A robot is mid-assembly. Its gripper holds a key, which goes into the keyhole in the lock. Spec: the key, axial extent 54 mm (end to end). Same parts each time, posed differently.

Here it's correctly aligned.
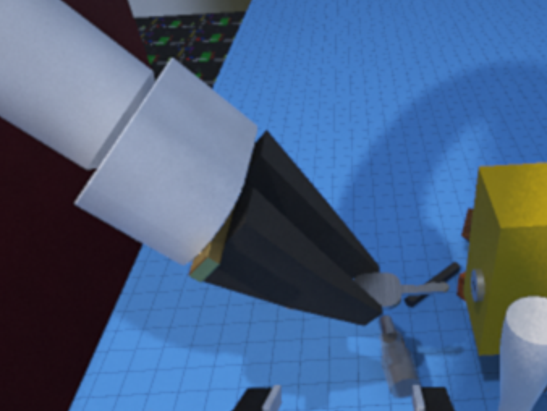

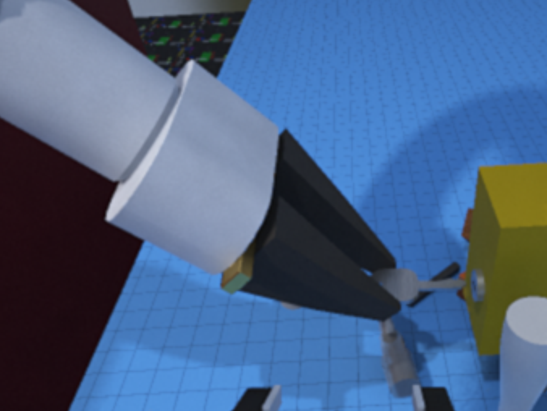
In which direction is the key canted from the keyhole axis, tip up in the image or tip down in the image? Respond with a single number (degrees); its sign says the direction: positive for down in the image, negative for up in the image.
1

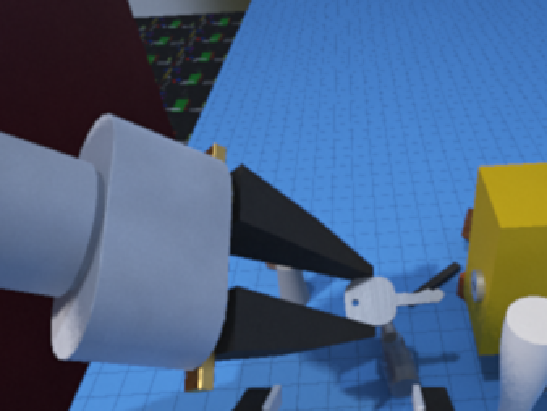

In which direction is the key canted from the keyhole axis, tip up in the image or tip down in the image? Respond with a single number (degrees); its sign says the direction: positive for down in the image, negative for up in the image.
-3

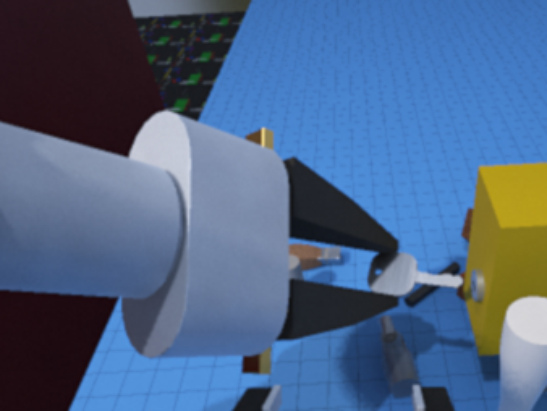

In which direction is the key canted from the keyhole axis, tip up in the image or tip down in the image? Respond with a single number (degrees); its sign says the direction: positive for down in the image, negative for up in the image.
10

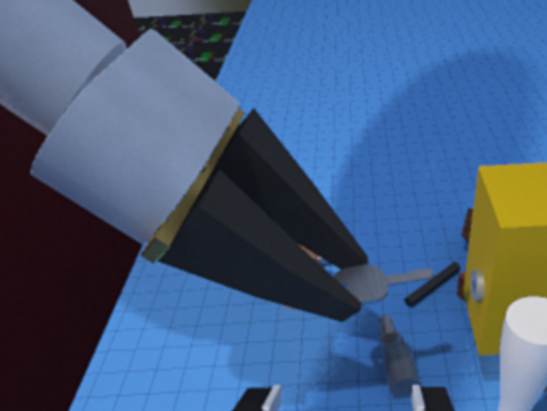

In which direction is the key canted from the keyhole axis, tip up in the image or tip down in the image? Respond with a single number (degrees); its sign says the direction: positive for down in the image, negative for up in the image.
-6
